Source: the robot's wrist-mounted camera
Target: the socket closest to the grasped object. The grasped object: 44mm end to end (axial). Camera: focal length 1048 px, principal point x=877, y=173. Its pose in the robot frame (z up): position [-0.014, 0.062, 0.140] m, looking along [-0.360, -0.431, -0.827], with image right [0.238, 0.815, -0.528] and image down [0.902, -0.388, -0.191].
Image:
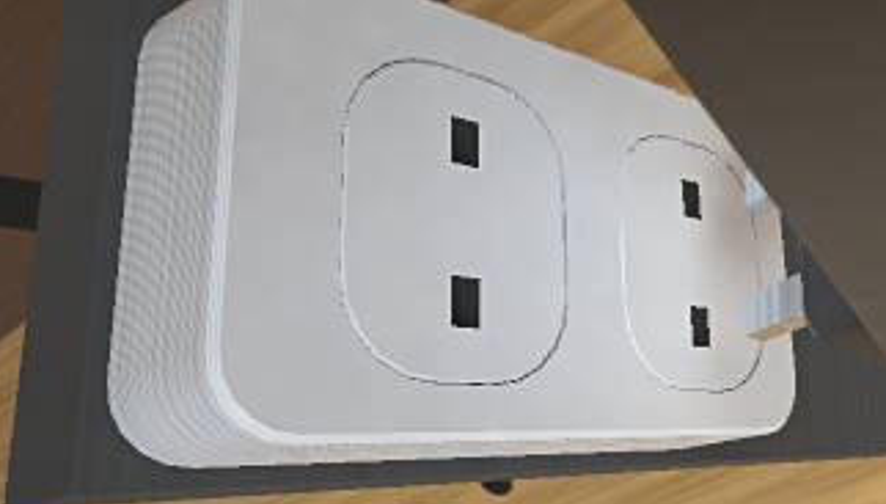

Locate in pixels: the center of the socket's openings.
x=695, y=261
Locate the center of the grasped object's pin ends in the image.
x=751, y=256
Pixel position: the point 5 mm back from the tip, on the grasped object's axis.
x=774, y=245
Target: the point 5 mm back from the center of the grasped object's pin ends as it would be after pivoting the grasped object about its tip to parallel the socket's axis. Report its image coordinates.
x=776, y=249
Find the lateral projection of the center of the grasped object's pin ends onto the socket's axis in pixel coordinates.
x=764, y=242
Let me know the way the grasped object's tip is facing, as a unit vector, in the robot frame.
[-0.03, -1.00, -0.07]
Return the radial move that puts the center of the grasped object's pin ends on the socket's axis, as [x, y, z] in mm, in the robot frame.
[-2.8, 0.4, -3.8]
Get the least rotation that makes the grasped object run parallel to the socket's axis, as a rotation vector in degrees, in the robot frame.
[-4, 1, -6]
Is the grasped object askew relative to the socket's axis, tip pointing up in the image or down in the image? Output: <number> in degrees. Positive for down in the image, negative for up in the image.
+7
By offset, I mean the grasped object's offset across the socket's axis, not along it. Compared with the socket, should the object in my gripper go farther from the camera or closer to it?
It should go farther from the camera.
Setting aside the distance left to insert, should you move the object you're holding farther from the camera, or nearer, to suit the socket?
Farther
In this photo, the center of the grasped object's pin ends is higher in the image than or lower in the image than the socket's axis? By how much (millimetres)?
Lower, 1.5 mm
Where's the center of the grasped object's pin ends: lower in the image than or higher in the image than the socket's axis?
Lower
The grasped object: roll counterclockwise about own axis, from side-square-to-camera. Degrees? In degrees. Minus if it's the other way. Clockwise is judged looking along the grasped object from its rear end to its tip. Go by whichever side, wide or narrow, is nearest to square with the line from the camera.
-35
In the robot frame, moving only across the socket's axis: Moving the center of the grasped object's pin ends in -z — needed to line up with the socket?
Yes
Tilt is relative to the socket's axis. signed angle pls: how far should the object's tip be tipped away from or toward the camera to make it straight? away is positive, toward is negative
-2°
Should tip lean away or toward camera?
toward
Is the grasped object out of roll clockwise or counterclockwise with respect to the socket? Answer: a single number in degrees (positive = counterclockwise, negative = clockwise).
-13
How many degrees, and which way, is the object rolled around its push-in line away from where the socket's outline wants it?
13° clockwise.
